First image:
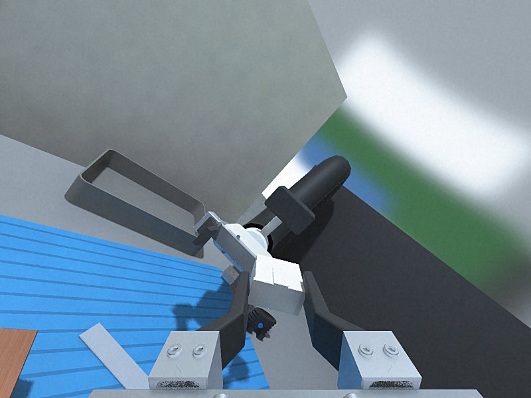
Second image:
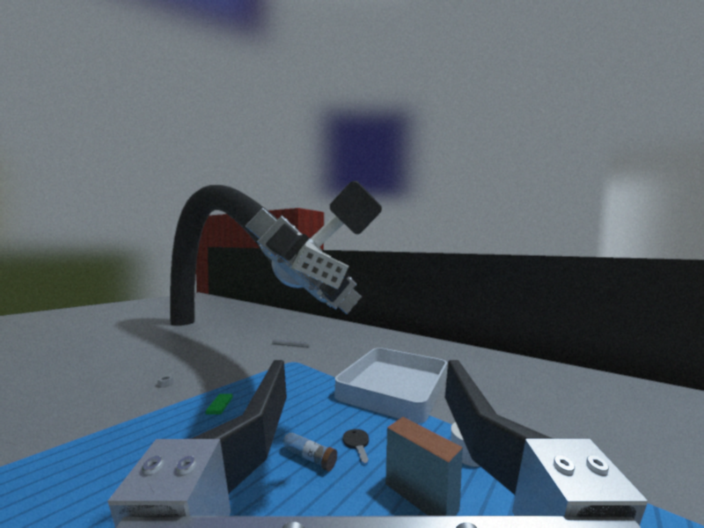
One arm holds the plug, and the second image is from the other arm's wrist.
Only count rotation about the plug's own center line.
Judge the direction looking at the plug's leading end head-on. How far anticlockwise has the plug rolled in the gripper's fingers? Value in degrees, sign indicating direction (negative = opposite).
16
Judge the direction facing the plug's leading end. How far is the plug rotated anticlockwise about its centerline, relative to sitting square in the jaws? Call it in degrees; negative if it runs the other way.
16
